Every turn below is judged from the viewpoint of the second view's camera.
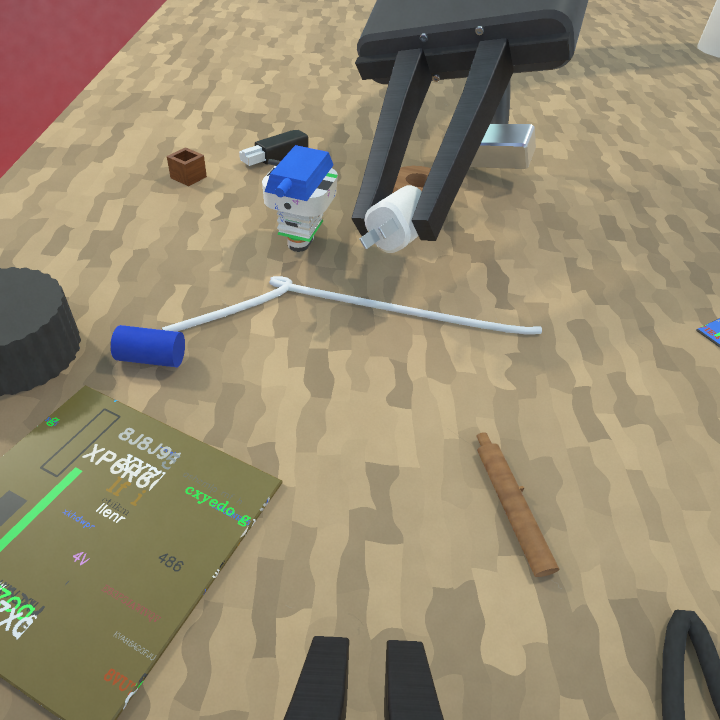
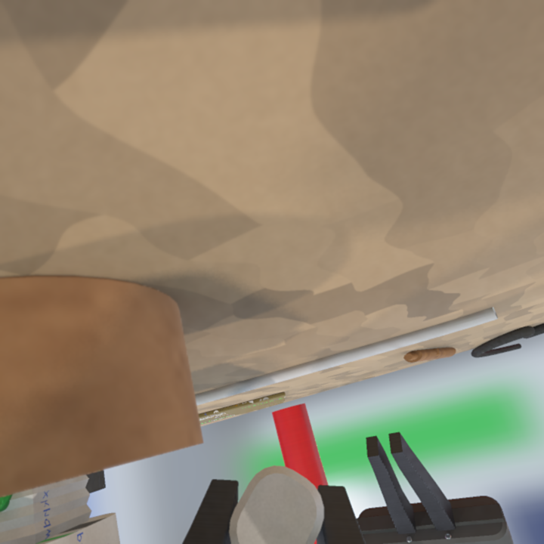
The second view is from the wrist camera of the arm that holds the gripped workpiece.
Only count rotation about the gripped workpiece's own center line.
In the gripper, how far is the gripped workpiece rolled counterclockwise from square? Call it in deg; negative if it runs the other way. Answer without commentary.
-28
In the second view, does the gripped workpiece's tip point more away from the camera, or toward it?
away
